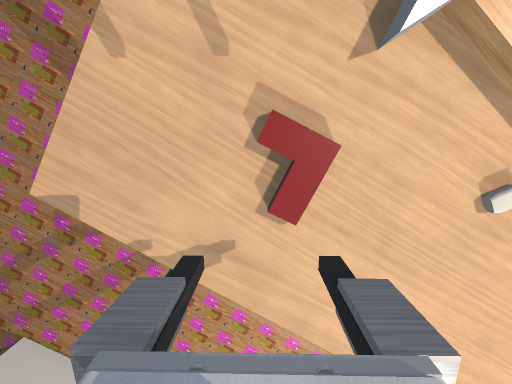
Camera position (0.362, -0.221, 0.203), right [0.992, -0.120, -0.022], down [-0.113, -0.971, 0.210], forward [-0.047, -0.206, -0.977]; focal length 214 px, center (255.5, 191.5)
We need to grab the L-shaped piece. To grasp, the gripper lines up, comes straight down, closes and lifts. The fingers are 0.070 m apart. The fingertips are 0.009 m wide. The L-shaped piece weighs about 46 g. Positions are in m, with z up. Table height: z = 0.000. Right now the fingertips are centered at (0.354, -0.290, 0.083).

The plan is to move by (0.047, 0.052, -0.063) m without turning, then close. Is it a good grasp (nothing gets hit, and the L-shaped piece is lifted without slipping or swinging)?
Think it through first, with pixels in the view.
Open fingertips: (267, 160) and (351, 160)
Their height above the table: 0.020 m
Way in: clear.
Between the pads: nothing. They close 0.006 m short of it.
Answer: No.
